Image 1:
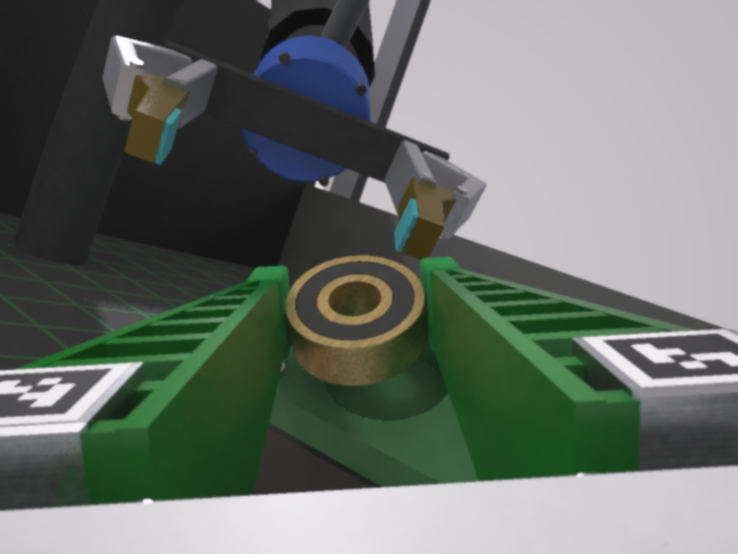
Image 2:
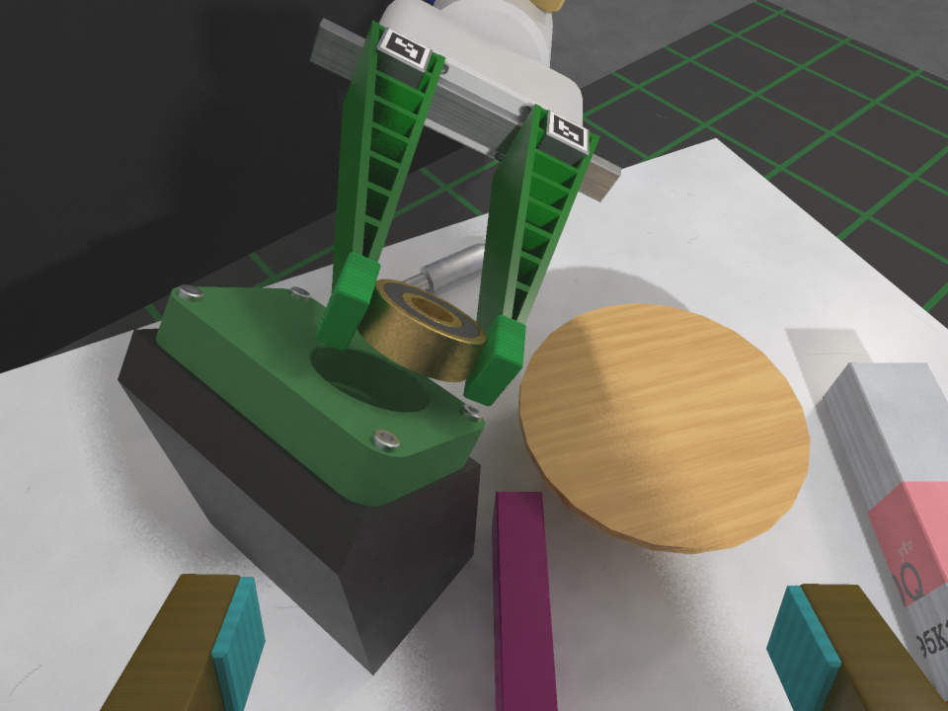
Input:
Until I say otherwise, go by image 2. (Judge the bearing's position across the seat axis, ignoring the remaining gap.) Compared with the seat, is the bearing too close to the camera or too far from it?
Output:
Too far
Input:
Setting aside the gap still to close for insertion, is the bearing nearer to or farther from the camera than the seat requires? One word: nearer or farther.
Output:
farther
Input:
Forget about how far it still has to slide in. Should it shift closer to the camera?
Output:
Yes
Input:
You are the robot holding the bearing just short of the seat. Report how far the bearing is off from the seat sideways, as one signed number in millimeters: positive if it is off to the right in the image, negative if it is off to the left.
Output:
+6.8 mm
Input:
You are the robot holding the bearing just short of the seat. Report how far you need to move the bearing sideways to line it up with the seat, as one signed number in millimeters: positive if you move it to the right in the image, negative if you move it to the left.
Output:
-6.8 mm
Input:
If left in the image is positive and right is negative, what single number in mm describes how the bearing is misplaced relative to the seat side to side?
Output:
-6.8 mm
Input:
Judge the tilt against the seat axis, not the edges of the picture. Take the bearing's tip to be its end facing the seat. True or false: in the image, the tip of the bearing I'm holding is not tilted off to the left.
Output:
False
